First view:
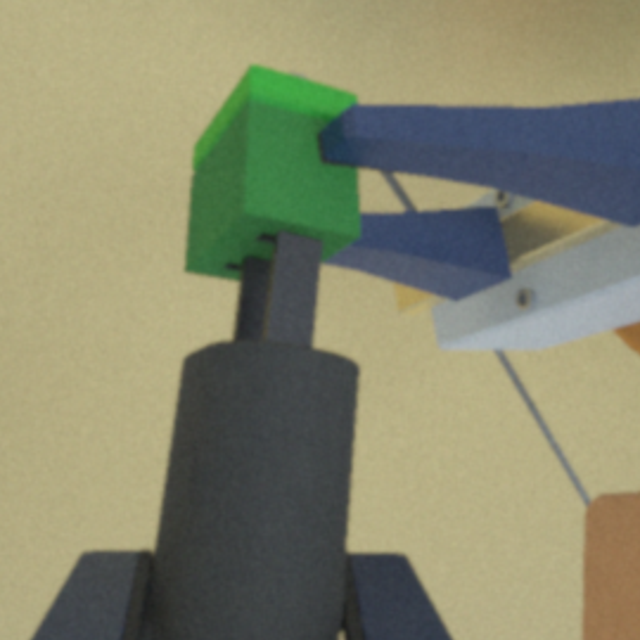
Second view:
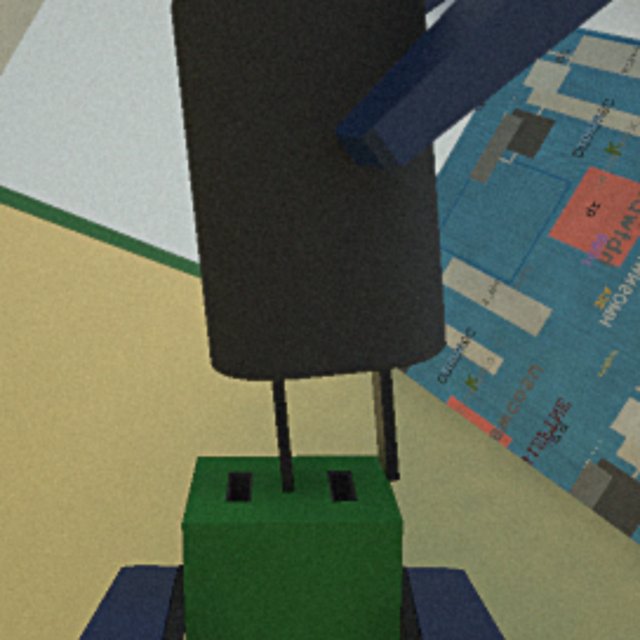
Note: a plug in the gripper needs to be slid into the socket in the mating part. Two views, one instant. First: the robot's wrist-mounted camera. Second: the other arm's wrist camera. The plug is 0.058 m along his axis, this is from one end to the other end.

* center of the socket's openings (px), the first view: x=265, y=256
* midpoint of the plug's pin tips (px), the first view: x=280, y=247
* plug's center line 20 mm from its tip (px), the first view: x=264, y=391
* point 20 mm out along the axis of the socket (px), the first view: x=261, y=392
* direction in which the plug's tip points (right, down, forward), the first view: [0.11, -0.95, 0.30]
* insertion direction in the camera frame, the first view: [0.03, -0.93, 0.36]
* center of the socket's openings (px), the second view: x=290, y=486
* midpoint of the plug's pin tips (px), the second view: x=338, y=477
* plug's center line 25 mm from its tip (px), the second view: x=321, y=280
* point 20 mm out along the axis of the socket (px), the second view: x=290, y=330
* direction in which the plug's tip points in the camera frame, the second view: [0.10, 0.98, 0.15]
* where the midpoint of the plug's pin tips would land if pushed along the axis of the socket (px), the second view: x=338, y=484
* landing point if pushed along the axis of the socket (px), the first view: x=281, y=241

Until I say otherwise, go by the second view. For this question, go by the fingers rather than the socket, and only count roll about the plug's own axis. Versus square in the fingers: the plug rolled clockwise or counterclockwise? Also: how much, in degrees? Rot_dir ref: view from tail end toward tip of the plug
20° clockwise

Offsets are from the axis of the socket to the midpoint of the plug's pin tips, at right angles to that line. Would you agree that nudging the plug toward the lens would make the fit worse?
No

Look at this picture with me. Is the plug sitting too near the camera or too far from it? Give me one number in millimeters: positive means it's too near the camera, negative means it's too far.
-1 mm

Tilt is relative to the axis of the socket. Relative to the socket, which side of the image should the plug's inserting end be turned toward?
Left

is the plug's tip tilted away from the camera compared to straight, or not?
no

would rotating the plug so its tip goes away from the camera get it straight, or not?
yes

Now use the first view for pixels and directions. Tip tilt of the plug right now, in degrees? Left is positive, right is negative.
-5°

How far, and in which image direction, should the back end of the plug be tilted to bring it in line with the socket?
5° to the right

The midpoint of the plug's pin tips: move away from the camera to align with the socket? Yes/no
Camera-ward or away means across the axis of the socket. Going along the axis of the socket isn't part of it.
yes
